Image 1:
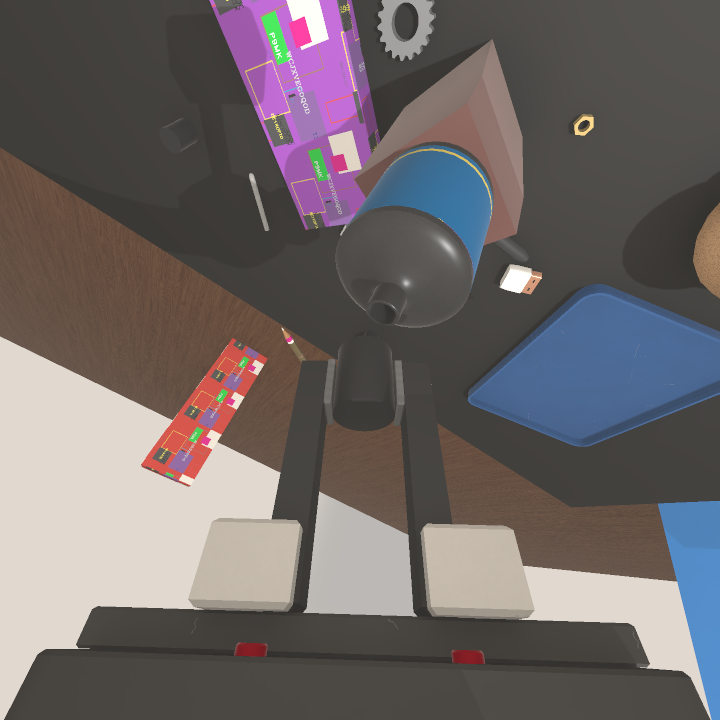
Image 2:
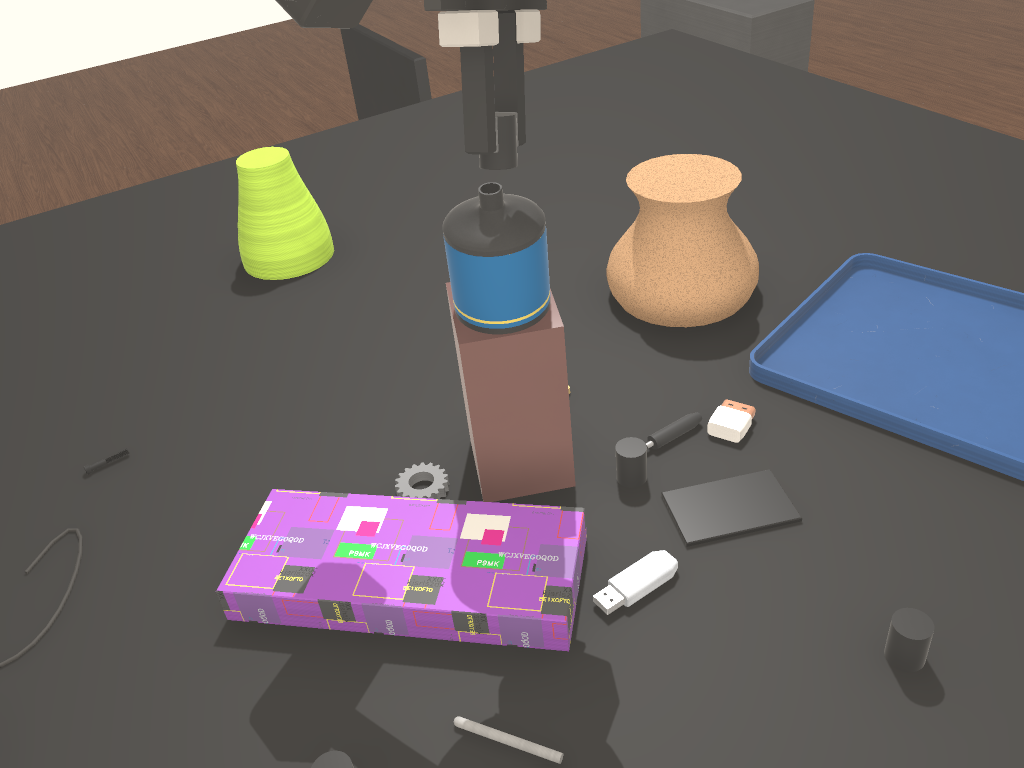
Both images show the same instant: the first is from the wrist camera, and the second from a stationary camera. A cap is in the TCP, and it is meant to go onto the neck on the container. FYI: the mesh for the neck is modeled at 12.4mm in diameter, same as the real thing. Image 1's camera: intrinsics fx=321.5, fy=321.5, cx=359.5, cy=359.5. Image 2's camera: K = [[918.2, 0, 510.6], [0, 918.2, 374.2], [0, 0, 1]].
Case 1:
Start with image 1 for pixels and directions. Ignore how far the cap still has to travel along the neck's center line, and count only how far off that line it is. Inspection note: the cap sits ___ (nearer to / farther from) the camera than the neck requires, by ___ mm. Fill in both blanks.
Farther from, 6.9 mm
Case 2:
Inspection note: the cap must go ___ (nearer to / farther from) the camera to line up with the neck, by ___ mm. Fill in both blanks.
Nearer to, 6.9 mm
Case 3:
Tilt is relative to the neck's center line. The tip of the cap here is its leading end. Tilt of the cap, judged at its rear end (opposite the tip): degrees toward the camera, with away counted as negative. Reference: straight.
12°
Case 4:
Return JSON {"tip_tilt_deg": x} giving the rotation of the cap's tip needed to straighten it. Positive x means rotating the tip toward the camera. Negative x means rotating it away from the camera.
{"tip_tilt_deg": 12}
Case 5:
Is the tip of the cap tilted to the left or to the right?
The tip is tilted to the left.
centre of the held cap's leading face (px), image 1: (365,354)
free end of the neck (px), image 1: (382,313)
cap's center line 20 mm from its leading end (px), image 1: (364,402)
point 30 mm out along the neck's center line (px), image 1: (349,383)
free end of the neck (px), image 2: (490,188)
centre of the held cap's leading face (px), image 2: (498,167)
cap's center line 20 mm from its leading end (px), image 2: (497,124)
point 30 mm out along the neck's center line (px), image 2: (484,133)
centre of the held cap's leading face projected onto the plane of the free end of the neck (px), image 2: (501,191)
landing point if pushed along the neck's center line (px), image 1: (378,325)
